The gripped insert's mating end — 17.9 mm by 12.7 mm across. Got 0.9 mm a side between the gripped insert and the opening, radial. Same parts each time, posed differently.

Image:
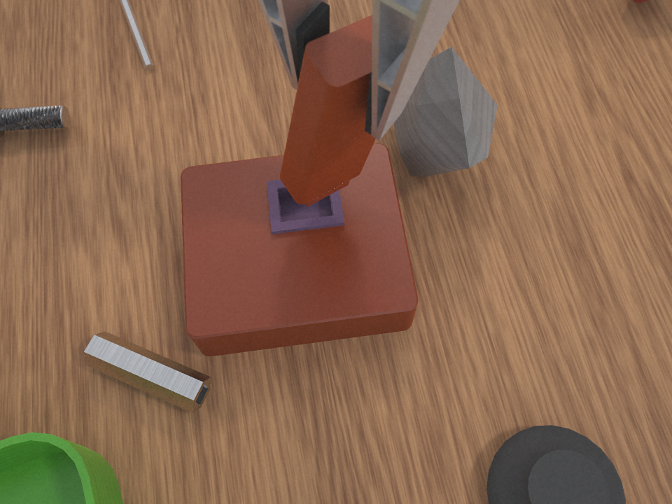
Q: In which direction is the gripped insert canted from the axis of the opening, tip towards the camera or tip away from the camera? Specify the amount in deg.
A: away, 5 degrees

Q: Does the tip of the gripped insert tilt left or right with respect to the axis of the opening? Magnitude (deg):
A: left, 11 degrees

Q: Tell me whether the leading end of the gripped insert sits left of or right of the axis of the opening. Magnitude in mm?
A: right, 6 mm
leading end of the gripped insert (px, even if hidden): (317, 183)
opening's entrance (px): (304, 201)

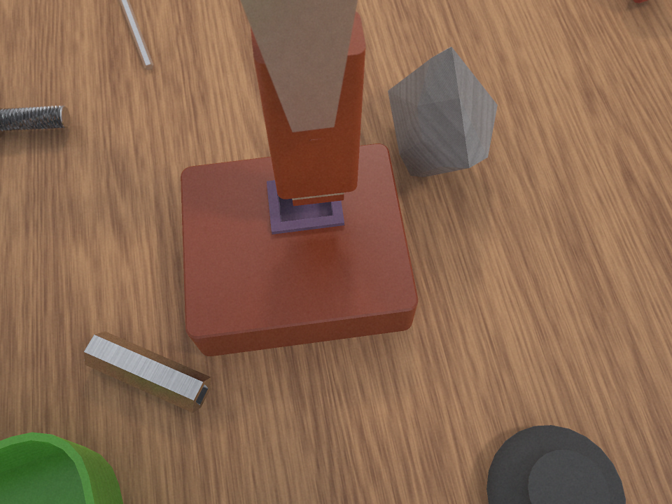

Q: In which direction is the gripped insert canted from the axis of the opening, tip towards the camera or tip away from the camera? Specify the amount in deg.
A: away, 1 degree

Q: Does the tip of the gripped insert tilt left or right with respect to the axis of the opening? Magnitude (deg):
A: left, 1 degree

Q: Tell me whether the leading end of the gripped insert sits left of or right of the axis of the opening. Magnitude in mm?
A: right, 5 mm
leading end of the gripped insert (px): (316, 188)
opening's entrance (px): (304, 201)

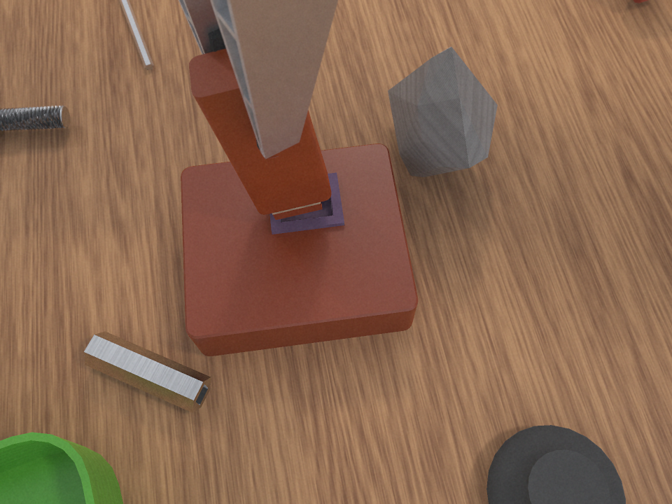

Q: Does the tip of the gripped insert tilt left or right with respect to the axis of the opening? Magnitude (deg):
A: right, 7 degrees

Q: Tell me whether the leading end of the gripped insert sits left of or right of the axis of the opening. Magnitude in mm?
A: left, 3 mm
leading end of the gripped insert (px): (296, 200)
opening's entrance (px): (304, 201)

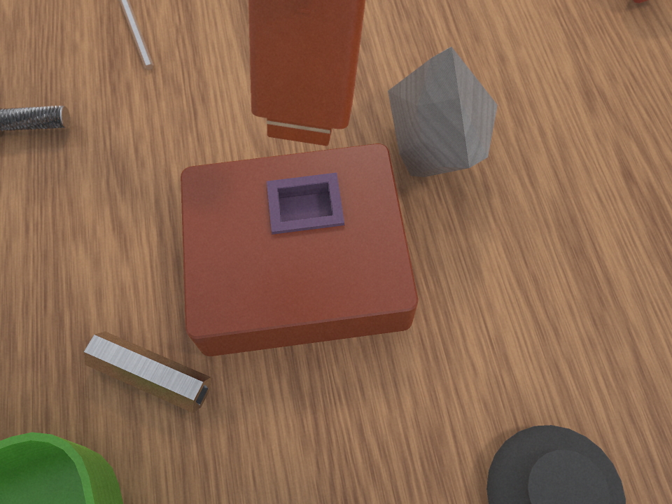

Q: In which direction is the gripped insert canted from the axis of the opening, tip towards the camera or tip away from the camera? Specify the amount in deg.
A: towards, 13 degrees

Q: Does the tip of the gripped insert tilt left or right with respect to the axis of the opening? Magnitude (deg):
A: left, 8 degrees

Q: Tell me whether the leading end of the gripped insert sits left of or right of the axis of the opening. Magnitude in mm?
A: right, 2 mm
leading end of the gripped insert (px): (301, 128)
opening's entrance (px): (304, 201)

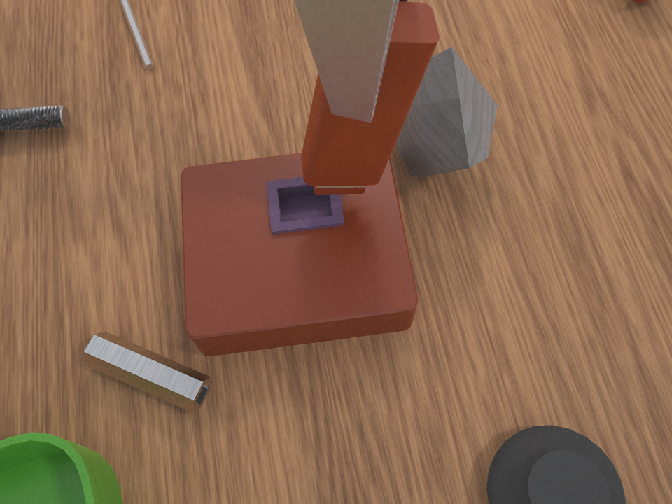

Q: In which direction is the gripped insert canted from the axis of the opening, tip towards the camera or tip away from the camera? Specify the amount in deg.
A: towards, 1 degree

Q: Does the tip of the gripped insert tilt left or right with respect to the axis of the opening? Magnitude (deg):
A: left, 11 degrees

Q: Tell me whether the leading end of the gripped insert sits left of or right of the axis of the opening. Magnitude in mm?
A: right, 13 mm
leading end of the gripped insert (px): (337, 180)
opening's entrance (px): (304, 201)

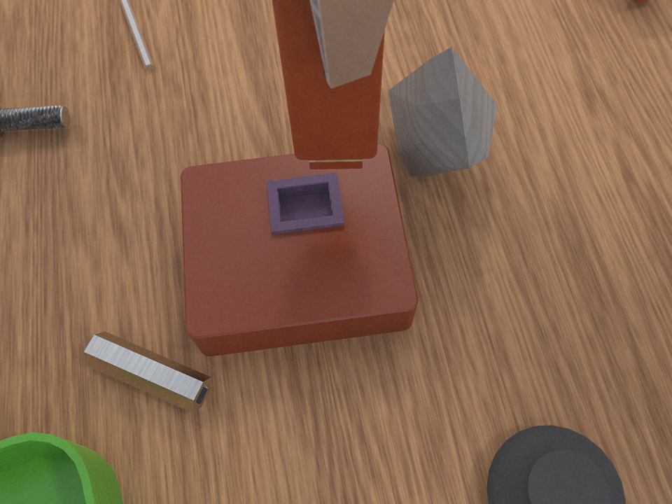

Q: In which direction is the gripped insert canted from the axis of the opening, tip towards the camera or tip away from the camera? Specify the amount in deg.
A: 0 degrees

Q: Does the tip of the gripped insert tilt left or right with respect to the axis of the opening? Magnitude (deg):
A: 0 degrees

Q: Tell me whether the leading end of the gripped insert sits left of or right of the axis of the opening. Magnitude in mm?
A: right, 13 mm
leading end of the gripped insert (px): (336, 154)
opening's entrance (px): (304, 201)

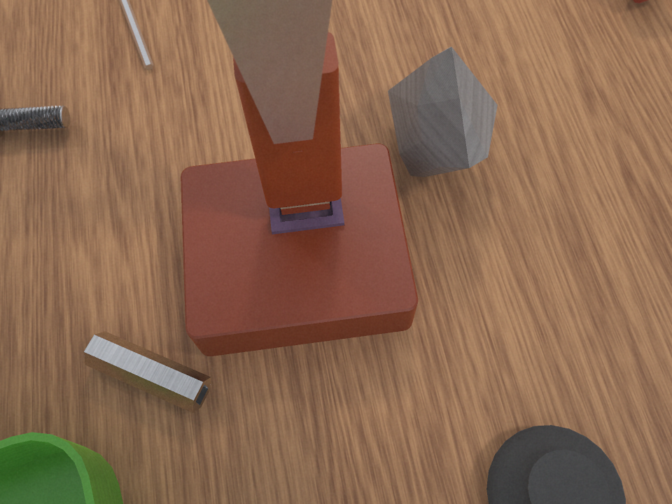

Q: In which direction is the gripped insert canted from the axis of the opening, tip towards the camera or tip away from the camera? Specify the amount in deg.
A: 0 degrees

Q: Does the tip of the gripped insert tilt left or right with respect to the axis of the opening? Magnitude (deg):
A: 0 degrees

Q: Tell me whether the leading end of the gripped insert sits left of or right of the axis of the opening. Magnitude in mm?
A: 0 mm
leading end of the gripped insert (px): (304, 198)
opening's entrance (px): (304, 201)

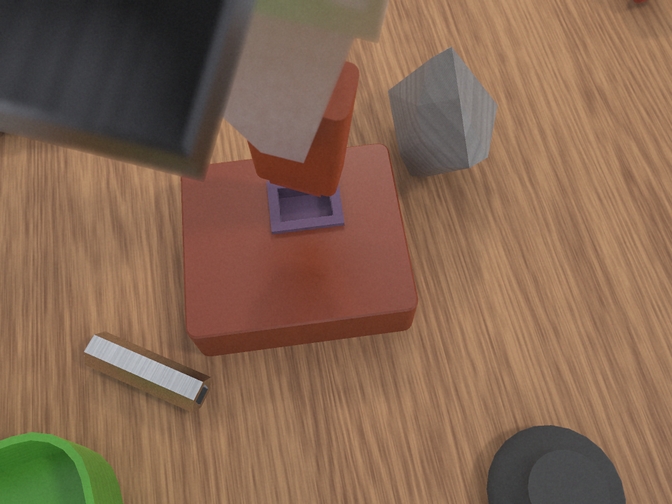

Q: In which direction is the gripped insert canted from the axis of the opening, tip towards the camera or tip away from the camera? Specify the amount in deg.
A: away, 16 degrees

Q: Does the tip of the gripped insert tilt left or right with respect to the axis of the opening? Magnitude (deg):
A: left, 1 degree
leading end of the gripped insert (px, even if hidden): (300, 173)
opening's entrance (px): (304, 201)
